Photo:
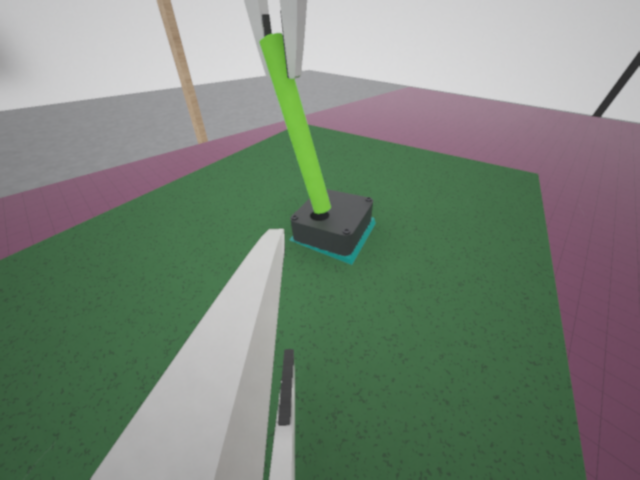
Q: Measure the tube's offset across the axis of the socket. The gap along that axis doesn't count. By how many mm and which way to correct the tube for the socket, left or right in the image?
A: 3.1 mm left
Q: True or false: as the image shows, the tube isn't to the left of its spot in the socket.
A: True
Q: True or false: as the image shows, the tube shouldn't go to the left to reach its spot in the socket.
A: False
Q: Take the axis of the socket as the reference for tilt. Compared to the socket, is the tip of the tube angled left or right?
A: Right.
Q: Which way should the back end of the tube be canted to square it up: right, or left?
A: It should be canted right.
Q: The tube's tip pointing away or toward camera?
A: toward
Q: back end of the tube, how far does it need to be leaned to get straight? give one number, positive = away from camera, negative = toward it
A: -7°
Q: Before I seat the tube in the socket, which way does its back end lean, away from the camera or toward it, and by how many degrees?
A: Away from the camera, by 7 degrees.
